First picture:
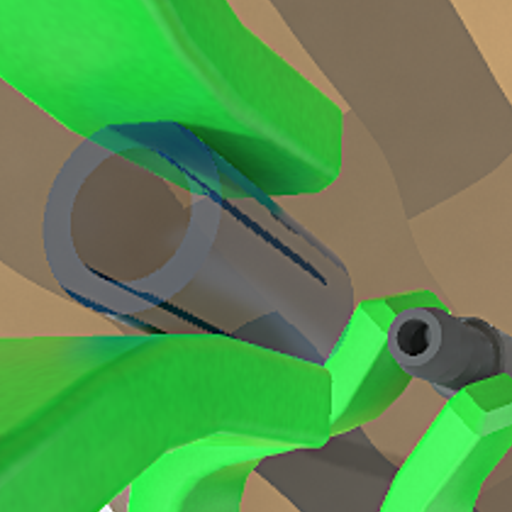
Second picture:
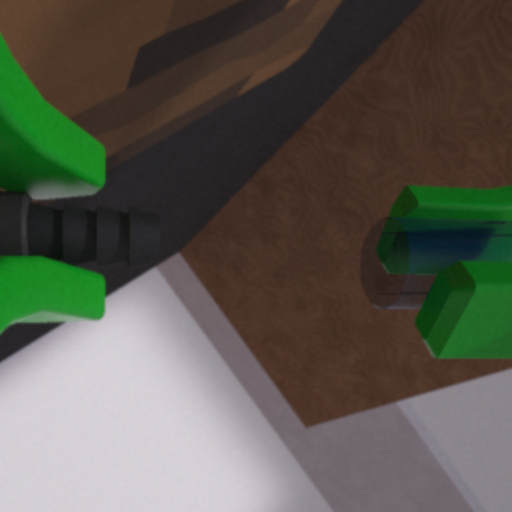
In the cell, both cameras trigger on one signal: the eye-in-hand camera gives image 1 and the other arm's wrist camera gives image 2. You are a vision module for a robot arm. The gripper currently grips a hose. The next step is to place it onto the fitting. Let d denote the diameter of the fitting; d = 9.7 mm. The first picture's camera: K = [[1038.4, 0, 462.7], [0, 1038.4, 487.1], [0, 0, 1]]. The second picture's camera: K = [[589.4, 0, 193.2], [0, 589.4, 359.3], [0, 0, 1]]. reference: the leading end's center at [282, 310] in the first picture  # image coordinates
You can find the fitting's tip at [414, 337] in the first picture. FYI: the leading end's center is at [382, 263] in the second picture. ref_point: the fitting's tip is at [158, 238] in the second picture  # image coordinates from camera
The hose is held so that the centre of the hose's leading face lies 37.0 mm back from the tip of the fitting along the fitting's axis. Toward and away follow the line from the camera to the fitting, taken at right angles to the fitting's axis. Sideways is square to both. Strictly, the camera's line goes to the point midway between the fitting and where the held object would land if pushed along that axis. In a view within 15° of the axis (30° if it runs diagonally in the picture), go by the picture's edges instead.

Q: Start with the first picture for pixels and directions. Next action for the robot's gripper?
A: Swing the hose's tail end 5.7° down in the image, pivoting on its leading end. Shift the hose 2.8 mm up in the image and 2.4 mm away from the camera. Then push it straight on.
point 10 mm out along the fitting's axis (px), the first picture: [383, 323]
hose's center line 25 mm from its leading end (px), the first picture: [130, 214]
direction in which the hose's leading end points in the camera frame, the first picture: [0.28, 0.12, 0.95]
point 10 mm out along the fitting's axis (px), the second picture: [220, 240]
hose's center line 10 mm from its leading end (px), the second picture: [434, 263]
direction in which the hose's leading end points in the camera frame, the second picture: [-0.97, 0.03, -0.24]
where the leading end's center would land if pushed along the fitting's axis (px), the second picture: [159, 257]
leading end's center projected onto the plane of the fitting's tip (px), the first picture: [421, 363]
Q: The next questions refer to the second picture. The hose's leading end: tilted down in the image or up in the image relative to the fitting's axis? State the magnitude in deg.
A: down, 0.9°
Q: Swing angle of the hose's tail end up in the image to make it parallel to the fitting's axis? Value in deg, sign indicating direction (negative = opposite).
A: -0.9
